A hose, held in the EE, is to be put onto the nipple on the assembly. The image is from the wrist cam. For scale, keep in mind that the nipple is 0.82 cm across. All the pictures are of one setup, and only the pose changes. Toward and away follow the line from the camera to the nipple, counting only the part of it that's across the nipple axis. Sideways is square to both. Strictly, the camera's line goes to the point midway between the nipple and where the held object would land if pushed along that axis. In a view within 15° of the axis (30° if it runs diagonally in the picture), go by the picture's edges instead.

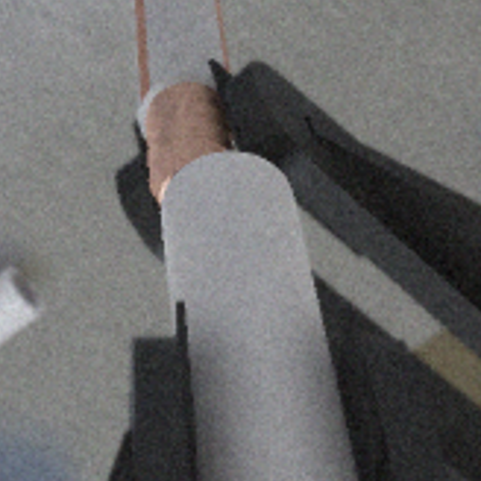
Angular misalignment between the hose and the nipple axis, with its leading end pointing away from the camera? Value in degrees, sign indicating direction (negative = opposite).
-2
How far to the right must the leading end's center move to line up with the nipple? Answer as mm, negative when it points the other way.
-2.6
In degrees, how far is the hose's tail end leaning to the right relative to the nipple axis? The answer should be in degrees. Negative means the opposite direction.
1
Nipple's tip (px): (195, 196)

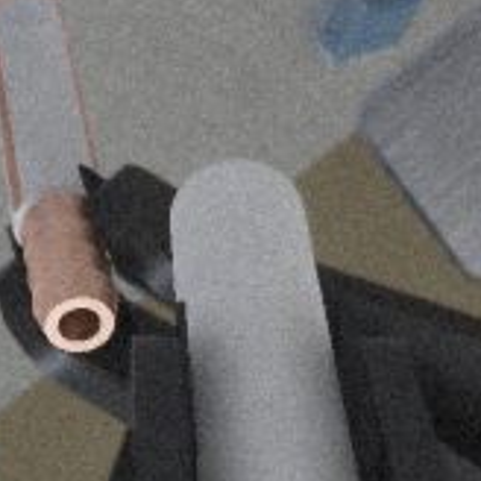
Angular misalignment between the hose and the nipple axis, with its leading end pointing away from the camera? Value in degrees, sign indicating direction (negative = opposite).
8
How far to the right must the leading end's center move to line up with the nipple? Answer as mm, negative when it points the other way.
-16.0
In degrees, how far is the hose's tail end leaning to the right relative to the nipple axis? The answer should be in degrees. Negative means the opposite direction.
-5
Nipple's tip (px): (79, 325)

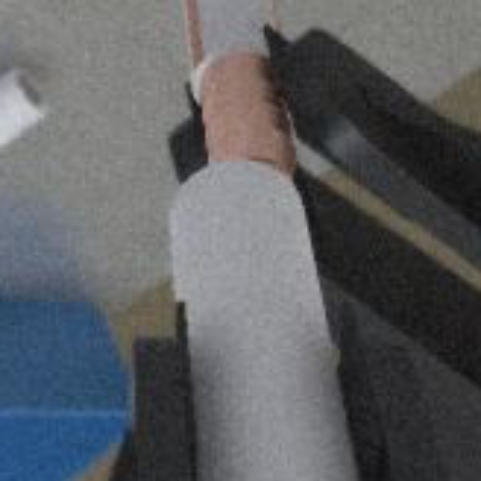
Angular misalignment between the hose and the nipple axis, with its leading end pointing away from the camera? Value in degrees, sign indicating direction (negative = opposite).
10
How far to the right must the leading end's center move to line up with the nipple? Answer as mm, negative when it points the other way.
2.1
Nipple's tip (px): (255, 184)

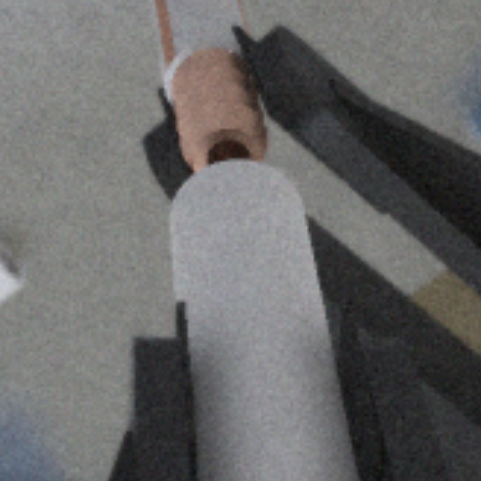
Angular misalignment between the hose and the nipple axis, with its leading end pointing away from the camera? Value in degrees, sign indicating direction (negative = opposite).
1
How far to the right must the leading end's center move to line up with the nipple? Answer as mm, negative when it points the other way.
0.3
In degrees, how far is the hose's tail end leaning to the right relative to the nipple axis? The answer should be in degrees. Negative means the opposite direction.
-2
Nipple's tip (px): (228, 159)

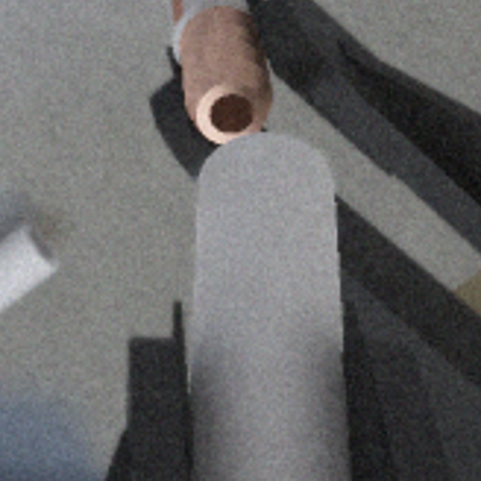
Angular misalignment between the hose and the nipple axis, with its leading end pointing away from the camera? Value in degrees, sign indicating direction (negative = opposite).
-7
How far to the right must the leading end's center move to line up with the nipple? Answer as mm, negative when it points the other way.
-2.0
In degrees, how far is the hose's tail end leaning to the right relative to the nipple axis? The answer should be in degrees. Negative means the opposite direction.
-5
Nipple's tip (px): (231, 114)

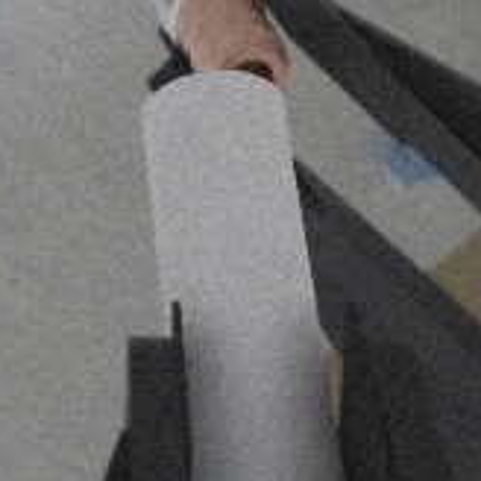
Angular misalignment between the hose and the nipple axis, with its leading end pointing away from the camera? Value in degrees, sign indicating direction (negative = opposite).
-31
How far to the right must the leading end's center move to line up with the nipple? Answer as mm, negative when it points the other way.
4.0
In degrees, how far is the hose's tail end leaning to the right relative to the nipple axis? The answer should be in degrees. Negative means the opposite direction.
-15
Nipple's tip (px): (251, 81)

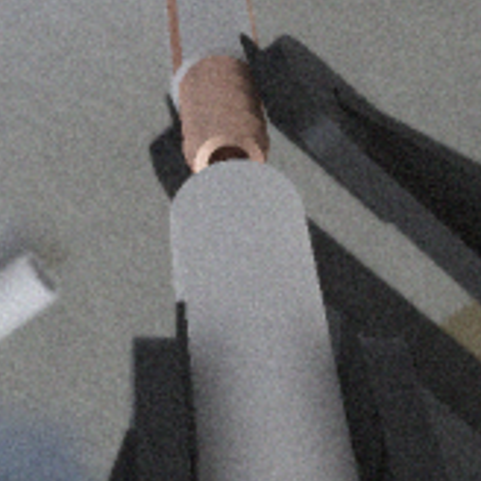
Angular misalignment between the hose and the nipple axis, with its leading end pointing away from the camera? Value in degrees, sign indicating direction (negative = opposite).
0
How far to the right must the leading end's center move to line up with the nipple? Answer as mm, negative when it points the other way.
0.0
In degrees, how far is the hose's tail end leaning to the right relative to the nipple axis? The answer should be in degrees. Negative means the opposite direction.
0
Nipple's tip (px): (229, 164)

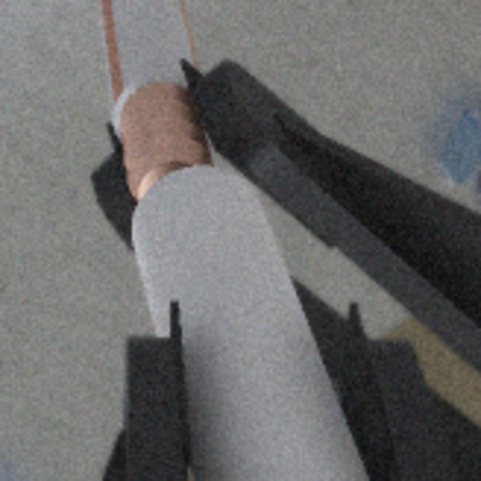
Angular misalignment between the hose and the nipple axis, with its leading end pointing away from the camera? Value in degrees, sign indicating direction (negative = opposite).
0
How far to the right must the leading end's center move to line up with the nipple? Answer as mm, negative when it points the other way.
-1.5
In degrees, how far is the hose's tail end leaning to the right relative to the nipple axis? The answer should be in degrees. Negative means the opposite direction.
3
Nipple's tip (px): (174, 192)
